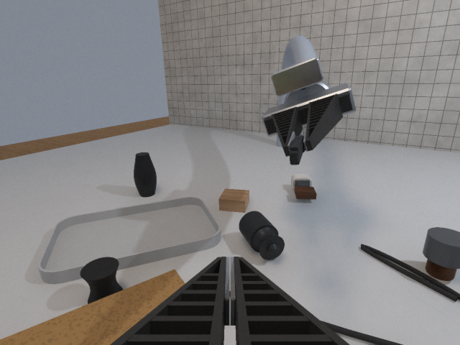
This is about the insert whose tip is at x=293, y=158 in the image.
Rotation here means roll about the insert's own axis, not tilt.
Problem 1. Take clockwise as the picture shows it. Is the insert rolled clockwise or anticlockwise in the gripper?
clockwise
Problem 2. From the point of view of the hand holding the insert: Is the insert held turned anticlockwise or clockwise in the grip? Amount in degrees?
anticlockwise, 11.7 degrees
